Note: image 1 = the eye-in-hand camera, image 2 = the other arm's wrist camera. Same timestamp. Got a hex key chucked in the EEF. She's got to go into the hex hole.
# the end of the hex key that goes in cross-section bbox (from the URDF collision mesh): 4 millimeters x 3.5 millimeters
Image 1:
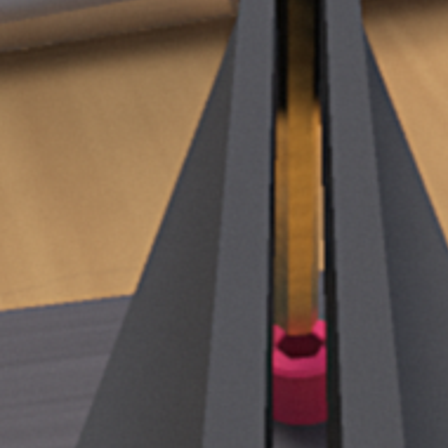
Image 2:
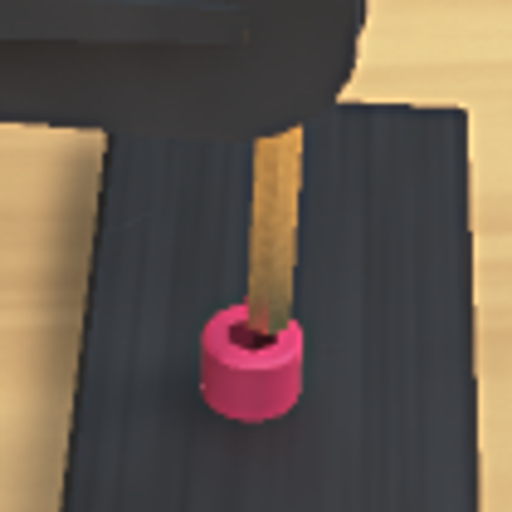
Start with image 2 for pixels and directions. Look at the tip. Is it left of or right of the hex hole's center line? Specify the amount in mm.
1 mm right

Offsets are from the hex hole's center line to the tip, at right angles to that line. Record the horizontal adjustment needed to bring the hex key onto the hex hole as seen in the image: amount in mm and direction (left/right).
1 mm left

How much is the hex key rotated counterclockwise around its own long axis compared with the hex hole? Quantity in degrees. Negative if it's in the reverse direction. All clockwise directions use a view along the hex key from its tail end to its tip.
3

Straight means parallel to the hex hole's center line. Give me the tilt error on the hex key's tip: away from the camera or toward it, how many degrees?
Away from the camera, 3°

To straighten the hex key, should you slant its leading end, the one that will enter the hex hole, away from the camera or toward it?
toward

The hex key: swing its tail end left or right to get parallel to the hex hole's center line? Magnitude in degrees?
0°

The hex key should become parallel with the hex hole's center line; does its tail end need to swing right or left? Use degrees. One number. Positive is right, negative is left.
0
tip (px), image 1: (296, 324)
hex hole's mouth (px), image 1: (299, 343)
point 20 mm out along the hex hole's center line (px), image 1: (287, 156)
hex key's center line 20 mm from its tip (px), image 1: (296, 134)
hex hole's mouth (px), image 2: (252, 333)
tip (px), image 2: (267, 321)
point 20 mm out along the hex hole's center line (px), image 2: (262, 133)
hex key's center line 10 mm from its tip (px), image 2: (273, 227)
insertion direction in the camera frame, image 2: [-0.01, 0.79, 0.61]
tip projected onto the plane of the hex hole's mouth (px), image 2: (267, 333)
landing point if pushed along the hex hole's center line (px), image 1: (297, 335)

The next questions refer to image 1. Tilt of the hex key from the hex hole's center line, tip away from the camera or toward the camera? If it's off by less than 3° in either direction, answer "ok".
ok

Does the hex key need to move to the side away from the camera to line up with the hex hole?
No

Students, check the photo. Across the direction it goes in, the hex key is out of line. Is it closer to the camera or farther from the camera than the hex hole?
Farther
